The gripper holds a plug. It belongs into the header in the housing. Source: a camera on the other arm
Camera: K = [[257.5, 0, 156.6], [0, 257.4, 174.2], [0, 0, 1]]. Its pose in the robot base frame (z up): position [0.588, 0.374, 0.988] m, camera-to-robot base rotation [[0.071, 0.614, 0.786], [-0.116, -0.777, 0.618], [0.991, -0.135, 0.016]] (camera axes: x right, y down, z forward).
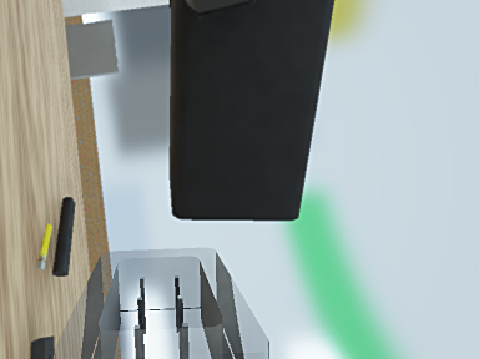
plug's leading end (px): (219, 192)
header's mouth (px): (159, 284)
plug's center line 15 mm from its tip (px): (227, 84)
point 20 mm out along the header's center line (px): (154, 152)
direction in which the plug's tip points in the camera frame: [0.00, 0.96, 0.28]
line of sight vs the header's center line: 60.8°
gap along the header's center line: 13.7 mm
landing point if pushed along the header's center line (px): (220, 281)
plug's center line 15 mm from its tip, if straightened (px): (218, 87)
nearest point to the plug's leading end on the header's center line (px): (156, 195)
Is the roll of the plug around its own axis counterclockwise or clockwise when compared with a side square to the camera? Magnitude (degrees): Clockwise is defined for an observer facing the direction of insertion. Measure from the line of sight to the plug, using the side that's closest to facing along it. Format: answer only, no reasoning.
13.0° counterclockwise
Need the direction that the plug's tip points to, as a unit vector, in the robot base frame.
[0.81, -0.58, -0.12]
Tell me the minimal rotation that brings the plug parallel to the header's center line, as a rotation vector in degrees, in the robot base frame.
[-2, -1, -10]
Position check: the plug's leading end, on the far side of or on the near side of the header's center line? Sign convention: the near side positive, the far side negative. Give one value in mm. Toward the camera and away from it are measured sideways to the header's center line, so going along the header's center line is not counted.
-1.2
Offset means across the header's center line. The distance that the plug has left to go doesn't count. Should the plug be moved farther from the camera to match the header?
No
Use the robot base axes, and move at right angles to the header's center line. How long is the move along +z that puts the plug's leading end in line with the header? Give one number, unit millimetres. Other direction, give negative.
-9.2
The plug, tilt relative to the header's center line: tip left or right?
left
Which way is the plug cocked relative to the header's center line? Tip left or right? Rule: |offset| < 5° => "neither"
neither
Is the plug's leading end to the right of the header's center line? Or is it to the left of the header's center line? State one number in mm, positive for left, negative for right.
-9.2
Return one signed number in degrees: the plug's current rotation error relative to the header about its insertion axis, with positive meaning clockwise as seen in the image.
2.2
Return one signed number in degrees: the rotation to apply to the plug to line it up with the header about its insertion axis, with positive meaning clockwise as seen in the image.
-2.2
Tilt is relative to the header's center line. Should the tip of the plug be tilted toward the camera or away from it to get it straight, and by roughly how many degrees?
Toward the camera, 9.6°
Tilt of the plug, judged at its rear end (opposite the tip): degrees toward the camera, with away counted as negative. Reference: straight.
9.6°
